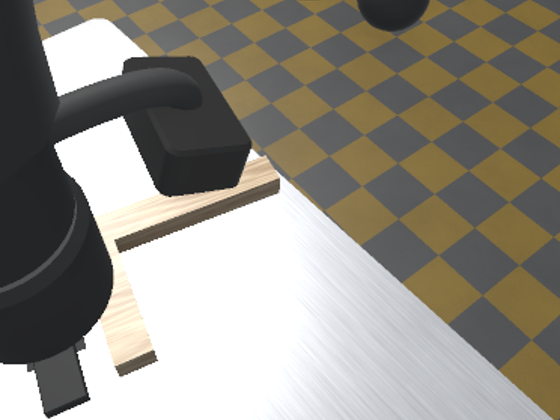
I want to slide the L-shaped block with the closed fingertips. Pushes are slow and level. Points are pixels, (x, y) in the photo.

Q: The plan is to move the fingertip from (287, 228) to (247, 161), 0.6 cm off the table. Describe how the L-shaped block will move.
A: It slides, and turns counterclockwise by about 20° (seen from above).
